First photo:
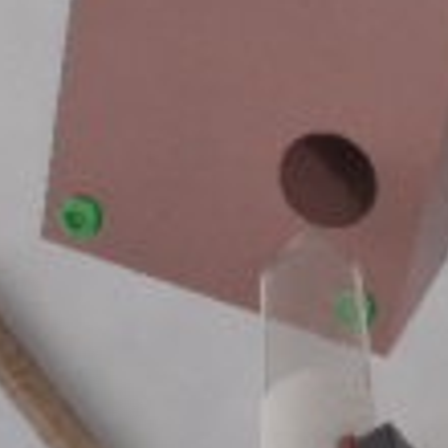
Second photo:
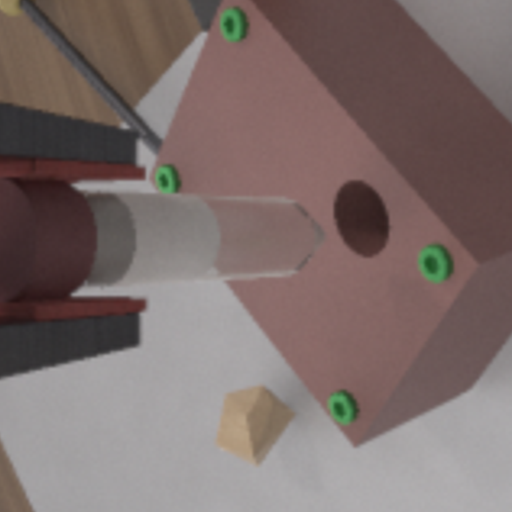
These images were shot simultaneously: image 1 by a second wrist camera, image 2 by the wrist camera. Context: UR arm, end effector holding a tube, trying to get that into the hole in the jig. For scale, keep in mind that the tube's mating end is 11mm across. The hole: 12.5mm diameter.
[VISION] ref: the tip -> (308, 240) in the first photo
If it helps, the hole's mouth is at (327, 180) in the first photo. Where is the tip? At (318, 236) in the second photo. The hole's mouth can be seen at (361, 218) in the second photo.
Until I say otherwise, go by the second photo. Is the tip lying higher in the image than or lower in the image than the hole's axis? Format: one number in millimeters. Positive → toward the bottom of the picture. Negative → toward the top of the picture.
0.6
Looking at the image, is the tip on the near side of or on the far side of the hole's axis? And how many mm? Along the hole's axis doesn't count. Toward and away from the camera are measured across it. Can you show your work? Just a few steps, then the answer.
The second photo: tip at (318, 236), hole at (361, 218)
The first photo: tip at (308, 240), hole at (327, 180)
Let g be the gap along the axis, d the offset away from the second photo's camera, and s the offset downward in the second photo
s ≈ 0.6 mm
In the second photo it looks 6.9 mm out along the axis: 0.74 g + 0.67 d = 6.9
In the first photo it looks 2.8 mm across the axis (right is positive): -1.0 d - 0.1 s = 2.8
Solving: g = 11.9 mm, d = -2.9 mm
=> near side, 2.9 mm
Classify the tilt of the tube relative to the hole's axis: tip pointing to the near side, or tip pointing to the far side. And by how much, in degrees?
far side, 20°
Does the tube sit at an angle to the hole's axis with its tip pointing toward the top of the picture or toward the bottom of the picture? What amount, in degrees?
down, 9°
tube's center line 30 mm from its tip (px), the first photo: (317, 400)
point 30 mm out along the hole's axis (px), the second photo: (210, 266)
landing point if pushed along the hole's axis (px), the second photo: (374, 218)
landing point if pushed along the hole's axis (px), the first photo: (341, 201)
